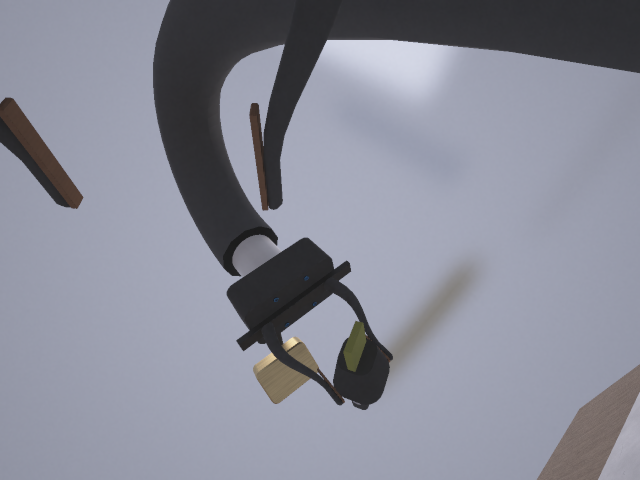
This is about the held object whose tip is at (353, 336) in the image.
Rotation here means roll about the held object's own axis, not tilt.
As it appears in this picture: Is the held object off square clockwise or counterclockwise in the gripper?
Counterclockwise
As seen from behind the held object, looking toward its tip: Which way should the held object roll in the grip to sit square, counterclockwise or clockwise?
Counterclockwise
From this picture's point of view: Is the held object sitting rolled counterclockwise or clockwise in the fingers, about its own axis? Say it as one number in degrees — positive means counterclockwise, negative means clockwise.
+29.4
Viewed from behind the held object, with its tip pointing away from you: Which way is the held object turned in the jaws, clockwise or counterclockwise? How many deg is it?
Clockwise, 29.4 degrees
